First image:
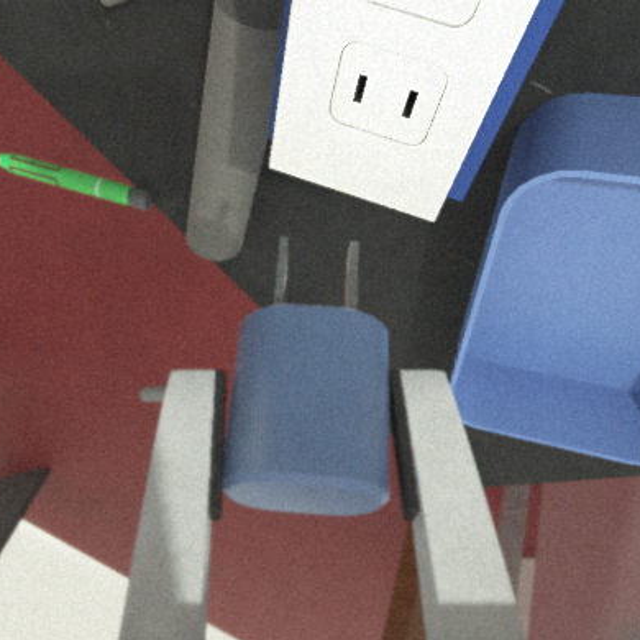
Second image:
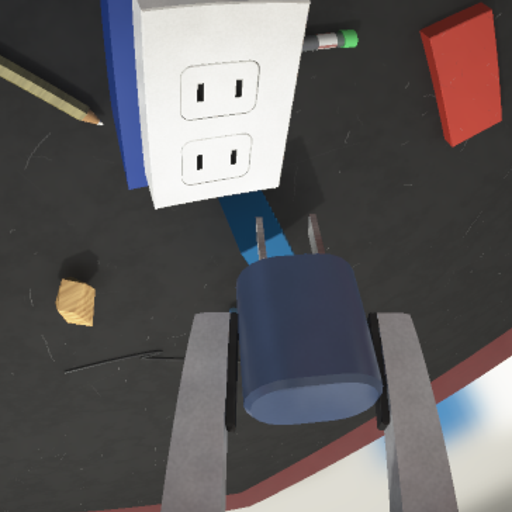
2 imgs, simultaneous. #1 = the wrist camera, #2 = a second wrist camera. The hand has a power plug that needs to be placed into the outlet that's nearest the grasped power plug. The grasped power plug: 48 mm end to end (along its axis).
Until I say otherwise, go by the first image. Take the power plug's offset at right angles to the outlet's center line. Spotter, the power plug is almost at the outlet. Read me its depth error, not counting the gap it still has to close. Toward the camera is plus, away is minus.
+3.4 mm
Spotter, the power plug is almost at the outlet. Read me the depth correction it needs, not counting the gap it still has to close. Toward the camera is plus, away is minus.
-3.4 mm
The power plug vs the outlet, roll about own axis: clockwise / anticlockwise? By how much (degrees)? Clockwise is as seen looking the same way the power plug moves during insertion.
anticlockwise, 6°
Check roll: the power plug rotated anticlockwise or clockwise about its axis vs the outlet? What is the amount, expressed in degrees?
anticlockwise, 6°
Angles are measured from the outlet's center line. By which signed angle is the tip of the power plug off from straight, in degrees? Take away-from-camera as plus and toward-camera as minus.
-3°
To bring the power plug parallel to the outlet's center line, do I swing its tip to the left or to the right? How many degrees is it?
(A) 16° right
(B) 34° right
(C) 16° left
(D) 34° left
A
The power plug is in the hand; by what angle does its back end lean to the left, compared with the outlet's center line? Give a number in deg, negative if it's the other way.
-16
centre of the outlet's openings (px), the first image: [384, 96]
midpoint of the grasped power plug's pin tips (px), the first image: [318, 249]
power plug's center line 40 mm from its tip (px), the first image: [306, 449]
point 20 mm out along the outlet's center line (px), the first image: [364, 143]
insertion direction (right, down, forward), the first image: [0.34, -0.79, 0.51]
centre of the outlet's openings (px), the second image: [219, 90]
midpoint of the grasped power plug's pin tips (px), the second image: [285, 224]
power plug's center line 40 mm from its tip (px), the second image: [309, 367]
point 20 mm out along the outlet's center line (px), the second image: [238, 123]
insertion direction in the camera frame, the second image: [-0.34, -0.83, 0.45]
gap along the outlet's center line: 59.5 mm
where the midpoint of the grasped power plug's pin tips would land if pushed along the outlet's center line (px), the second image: [219, 99]
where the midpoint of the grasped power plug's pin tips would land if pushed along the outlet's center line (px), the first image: [389, 83]
